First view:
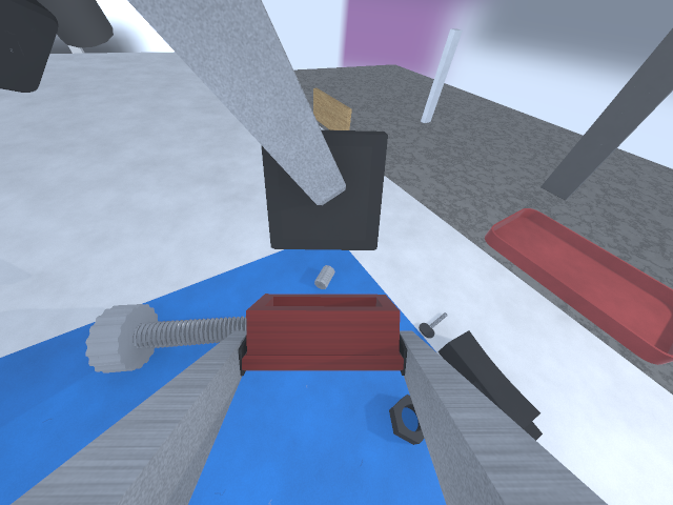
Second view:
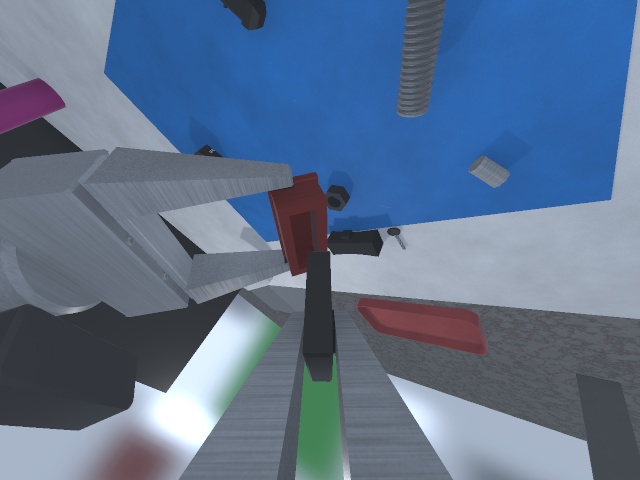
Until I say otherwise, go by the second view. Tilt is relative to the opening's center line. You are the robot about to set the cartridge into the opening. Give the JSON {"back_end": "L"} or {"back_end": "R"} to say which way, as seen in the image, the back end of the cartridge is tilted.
{"back_end": "L"}
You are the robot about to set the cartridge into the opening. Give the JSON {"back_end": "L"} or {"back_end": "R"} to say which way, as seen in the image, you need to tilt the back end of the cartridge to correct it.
{"back_end": "R"}
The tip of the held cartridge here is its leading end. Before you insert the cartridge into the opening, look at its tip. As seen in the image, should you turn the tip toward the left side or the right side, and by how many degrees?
The left side, 19 degrees
